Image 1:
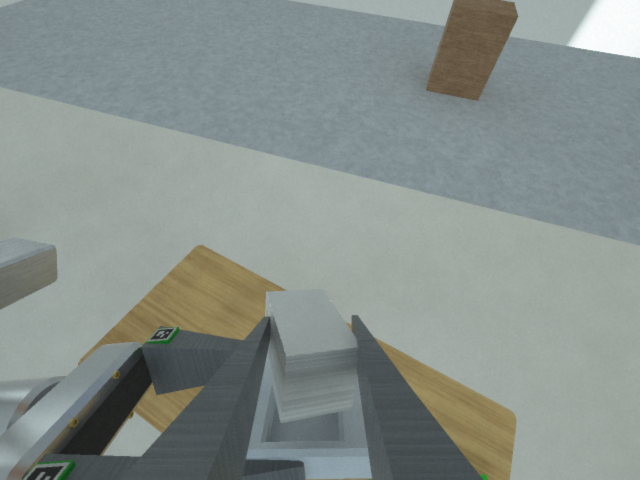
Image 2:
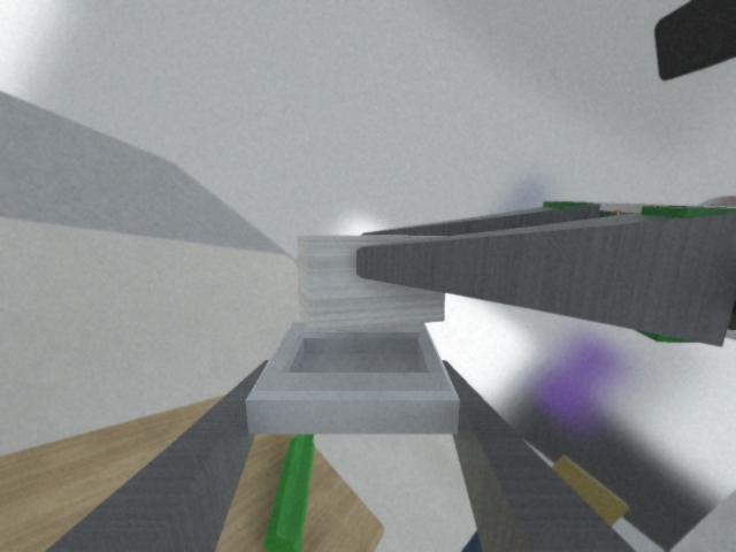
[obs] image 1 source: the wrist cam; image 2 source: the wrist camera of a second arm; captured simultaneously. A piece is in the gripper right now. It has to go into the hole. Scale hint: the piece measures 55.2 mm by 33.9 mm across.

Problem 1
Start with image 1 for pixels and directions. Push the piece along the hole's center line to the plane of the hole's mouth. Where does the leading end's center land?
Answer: (302,396)
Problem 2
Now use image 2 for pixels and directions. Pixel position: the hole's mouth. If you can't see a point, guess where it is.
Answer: (359,350)
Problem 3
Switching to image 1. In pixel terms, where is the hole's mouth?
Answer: (305,391)
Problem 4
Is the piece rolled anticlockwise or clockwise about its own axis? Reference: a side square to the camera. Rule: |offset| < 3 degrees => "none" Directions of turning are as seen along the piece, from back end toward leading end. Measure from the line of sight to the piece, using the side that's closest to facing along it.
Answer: Anticlockwise
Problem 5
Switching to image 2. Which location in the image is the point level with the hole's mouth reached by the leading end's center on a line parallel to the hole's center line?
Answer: (367,351)
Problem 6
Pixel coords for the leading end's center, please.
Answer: (367,317)
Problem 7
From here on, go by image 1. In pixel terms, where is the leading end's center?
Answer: (302,372)
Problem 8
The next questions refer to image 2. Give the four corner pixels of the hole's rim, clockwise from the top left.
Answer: (303,334), (417,334), (430,370), (286,370)
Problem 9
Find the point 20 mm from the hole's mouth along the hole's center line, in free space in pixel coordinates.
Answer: (359,307)
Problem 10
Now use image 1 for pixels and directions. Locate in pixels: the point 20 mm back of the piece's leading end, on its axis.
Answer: (305,341)
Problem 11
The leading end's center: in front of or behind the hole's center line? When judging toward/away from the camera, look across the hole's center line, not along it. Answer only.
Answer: In front
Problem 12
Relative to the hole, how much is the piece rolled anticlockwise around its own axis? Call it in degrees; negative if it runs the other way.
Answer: 17.9
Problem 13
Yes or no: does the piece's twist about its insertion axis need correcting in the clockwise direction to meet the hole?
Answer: Yes
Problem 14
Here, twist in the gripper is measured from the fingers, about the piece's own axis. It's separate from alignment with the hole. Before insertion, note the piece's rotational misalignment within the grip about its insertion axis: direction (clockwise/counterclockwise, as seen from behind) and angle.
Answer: Counterclockwise, 17.9°
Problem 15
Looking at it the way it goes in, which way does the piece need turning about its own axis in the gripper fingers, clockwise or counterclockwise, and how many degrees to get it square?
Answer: 17.9° clockwise
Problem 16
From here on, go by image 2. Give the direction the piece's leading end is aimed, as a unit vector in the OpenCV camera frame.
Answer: [0.00, 0.99, 0.12]
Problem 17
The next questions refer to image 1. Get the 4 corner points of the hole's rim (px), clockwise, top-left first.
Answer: (280,358), (334,357), (340,437), (265,438)
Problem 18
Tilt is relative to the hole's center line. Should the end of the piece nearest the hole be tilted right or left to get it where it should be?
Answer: right
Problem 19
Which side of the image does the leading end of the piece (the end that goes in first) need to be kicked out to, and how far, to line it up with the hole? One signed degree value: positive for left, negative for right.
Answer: -6.8°
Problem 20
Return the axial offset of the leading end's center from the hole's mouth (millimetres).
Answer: 16.0
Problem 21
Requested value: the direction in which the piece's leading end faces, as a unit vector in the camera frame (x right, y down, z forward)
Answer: [-0.11, 0.95, 0.30]
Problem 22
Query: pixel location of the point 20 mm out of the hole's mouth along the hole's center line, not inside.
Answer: (304,361)
